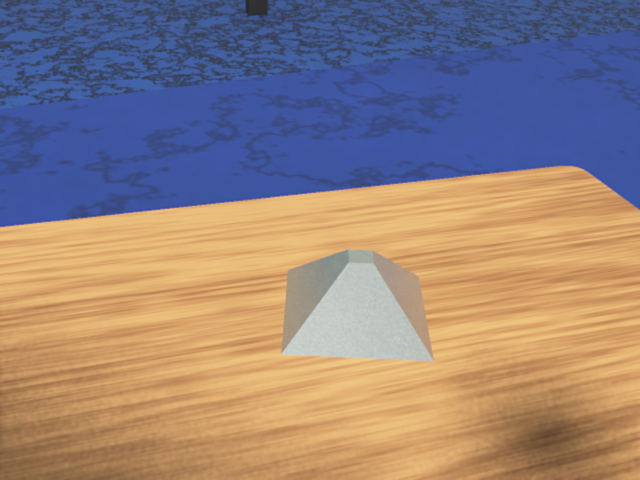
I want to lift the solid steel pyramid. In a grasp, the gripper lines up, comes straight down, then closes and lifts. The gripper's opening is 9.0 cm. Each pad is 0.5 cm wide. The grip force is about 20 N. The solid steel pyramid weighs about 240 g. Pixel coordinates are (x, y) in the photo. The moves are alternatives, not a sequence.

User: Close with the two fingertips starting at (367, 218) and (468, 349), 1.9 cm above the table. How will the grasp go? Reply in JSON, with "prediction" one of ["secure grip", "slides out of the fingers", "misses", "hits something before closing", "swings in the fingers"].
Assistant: {"prediction": "misses"}

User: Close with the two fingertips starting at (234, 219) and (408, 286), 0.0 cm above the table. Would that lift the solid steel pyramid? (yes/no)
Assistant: no

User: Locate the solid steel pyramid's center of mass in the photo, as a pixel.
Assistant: (356, 296)
